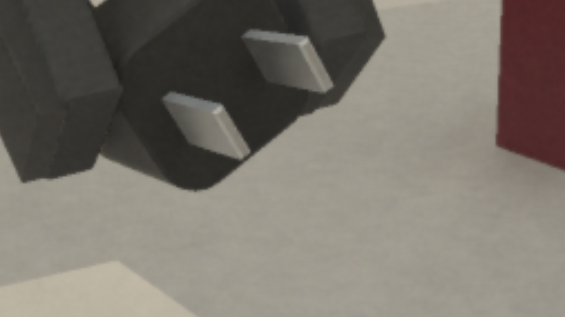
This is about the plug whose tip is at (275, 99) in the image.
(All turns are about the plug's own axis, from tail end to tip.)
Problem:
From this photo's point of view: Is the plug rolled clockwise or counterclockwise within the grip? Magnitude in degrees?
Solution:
counterclockwise, 23 degrees
